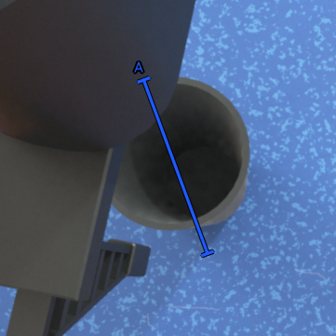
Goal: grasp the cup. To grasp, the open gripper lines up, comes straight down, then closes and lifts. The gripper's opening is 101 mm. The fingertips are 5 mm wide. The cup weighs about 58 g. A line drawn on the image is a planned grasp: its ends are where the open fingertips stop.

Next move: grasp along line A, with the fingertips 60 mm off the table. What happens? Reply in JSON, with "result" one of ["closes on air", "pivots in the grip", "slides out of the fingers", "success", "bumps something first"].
{"result": "success"}
